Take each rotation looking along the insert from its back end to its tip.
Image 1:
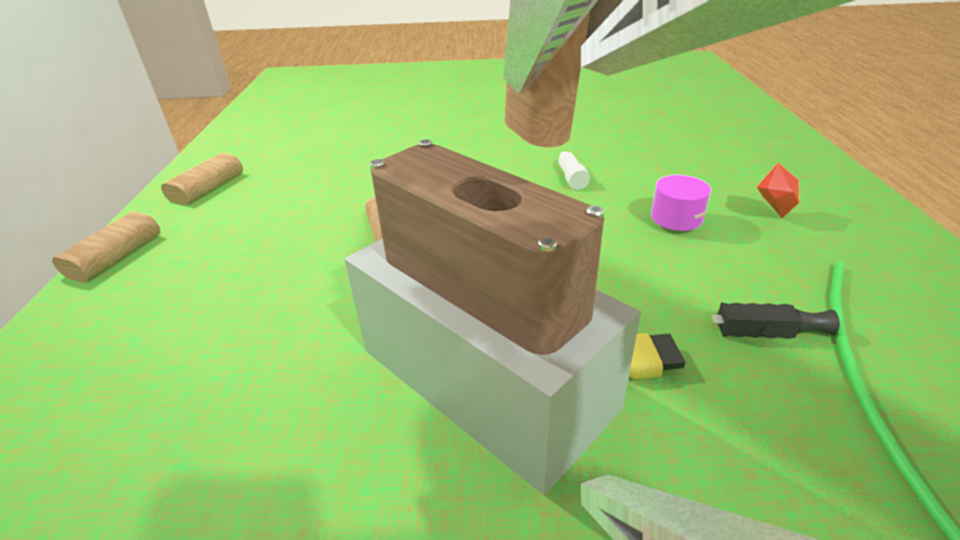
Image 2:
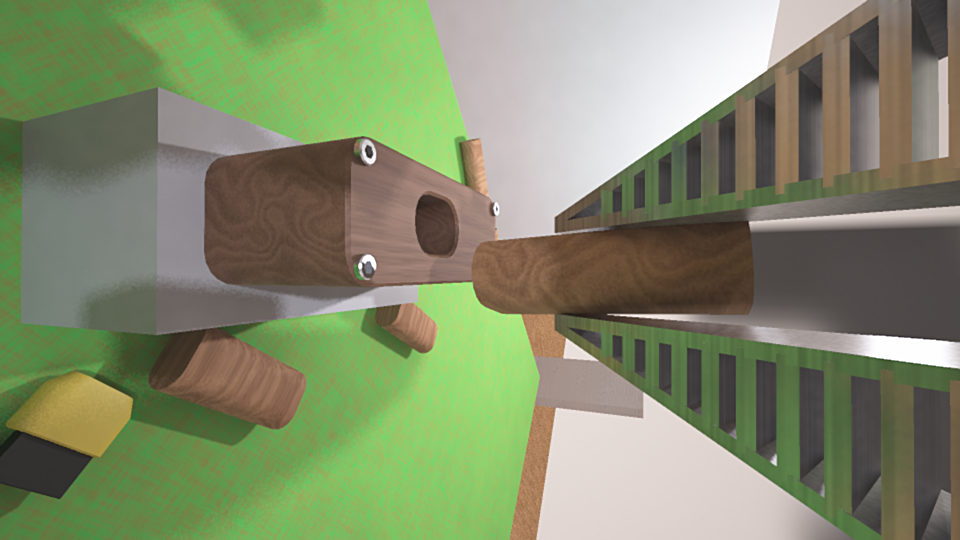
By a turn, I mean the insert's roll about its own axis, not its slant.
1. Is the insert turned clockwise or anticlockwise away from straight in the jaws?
clockwise
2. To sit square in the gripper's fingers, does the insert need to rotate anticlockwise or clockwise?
anticlockwise
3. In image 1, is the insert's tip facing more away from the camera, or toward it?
away
